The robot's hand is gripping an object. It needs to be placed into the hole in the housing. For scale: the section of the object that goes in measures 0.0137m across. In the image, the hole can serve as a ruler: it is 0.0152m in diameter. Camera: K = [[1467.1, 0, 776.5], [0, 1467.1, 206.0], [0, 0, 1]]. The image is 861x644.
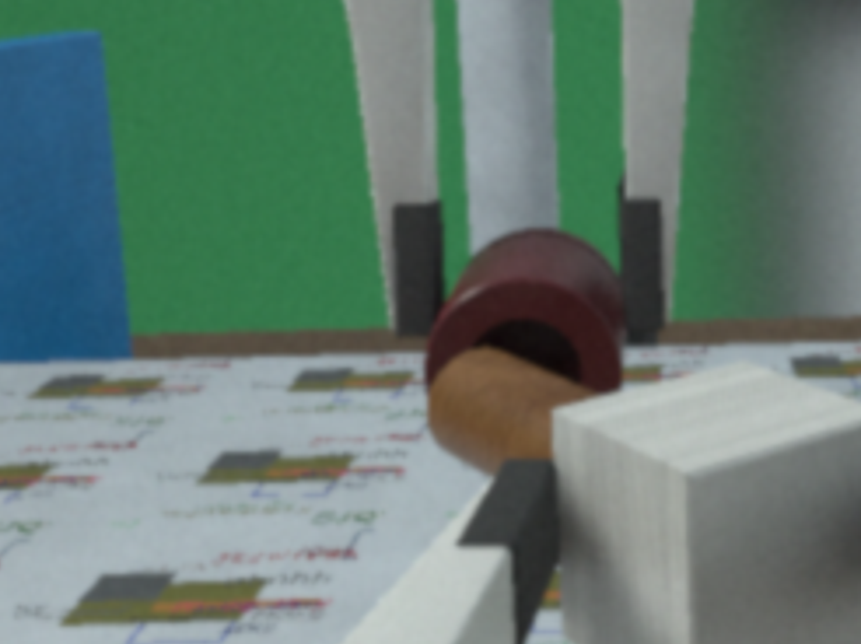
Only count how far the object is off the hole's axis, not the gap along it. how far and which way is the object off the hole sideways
4 mm left
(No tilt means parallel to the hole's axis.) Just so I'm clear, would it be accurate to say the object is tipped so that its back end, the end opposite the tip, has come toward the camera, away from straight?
Yes
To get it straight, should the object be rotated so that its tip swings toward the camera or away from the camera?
Toward the camera
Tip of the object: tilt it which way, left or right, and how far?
32° to the right
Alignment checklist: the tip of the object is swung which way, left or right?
left
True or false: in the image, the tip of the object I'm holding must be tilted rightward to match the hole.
True
